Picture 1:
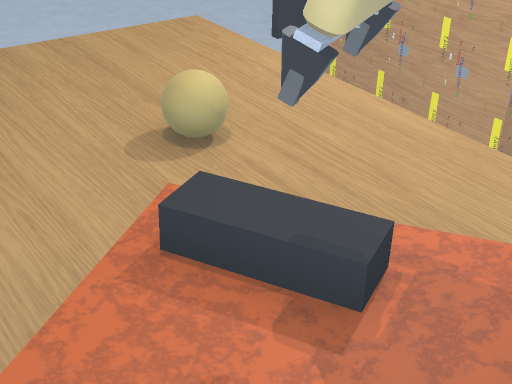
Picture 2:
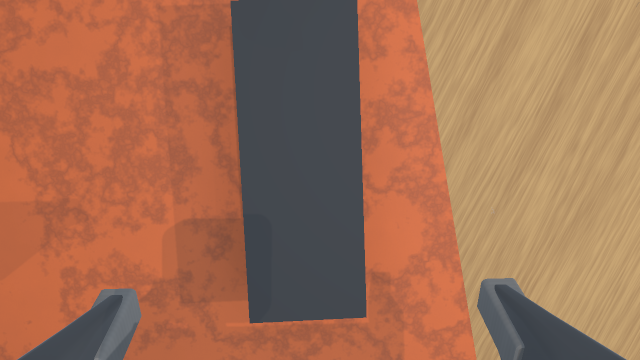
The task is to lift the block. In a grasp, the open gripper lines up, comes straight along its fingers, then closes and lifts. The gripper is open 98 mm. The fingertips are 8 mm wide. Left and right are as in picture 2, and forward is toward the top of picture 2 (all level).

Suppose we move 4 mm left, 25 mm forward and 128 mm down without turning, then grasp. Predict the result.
It's held firmly, and lifts cleanly.
